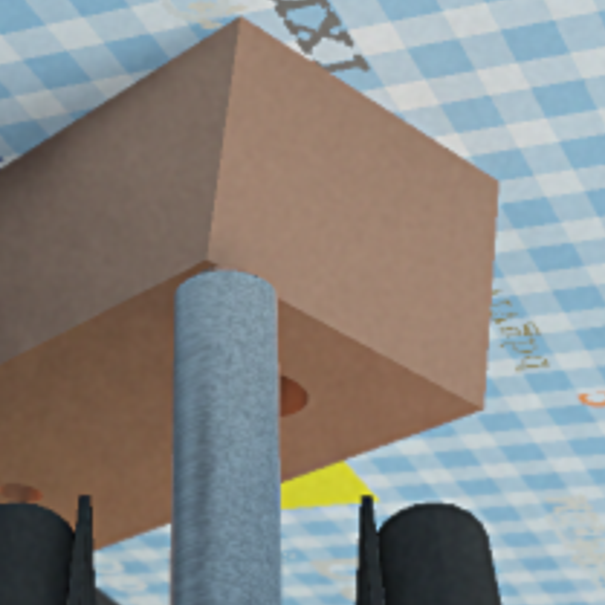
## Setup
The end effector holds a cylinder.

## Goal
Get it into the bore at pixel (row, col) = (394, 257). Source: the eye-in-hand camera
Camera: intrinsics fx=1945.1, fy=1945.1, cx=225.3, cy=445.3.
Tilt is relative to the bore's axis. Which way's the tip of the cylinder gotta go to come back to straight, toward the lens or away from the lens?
Toward

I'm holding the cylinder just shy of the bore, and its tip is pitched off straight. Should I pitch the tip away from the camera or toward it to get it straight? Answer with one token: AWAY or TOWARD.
TOWARD

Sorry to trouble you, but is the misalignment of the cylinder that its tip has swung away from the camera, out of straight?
Yes

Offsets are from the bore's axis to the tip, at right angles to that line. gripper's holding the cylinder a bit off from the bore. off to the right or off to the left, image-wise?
to the left

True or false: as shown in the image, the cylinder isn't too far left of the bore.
False

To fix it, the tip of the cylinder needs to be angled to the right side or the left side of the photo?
It needs to be angled to the right side.

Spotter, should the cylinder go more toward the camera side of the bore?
No

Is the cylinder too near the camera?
Yes
